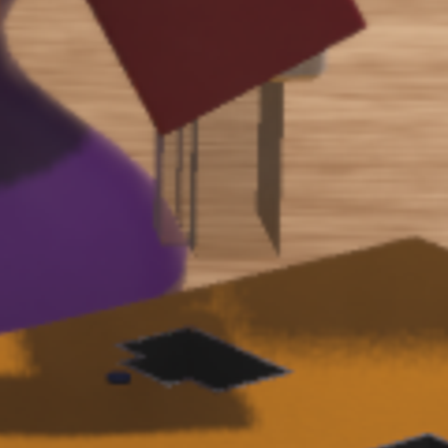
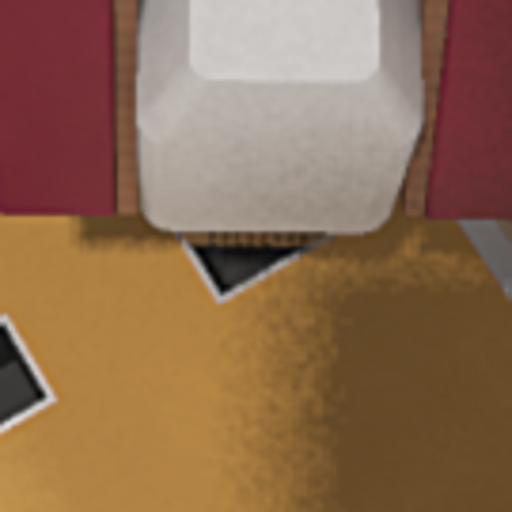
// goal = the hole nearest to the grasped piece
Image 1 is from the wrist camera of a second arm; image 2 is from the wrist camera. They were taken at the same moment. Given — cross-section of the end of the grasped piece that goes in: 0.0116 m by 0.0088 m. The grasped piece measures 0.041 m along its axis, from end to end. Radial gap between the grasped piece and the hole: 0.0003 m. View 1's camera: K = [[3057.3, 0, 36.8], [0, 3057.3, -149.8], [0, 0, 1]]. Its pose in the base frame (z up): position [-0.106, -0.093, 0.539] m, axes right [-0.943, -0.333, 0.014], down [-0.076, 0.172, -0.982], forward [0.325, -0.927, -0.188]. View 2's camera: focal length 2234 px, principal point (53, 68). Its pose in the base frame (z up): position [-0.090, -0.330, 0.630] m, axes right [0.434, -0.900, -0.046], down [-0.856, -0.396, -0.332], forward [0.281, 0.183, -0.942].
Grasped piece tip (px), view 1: (226, 237)
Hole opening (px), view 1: (203, 358)
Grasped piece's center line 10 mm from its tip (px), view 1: (229, 115)
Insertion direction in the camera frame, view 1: [-0.01, 0.98, 0.19]
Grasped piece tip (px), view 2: (256, 204)
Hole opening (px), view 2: (261, 222)
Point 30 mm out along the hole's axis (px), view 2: (279, 107)
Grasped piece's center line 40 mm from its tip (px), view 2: (282, 23)
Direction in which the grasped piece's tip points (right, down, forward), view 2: [0.05, 0.33, 0.94]
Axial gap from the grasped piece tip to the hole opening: 10 mm
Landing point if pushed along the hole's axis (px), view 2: (251, 239)
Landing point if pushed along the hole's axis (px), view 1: (222, 362)

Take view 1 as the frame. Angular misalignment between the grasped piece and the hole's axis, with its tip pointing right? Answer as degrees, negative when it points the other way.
0

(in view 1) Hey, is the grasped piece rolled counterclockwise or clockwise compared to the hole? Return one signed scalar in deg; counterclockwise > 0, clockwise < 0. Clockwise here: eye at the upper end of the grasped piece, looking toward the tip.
-32

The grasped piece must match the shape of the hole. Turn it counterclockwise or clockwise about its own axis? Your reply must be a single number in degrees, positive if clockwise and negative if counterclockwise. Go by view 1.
-32

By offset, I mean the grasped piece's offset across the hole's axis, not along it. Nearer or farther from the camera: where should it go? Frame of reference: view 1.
farther

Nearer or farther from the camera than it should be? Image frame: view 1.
nearer
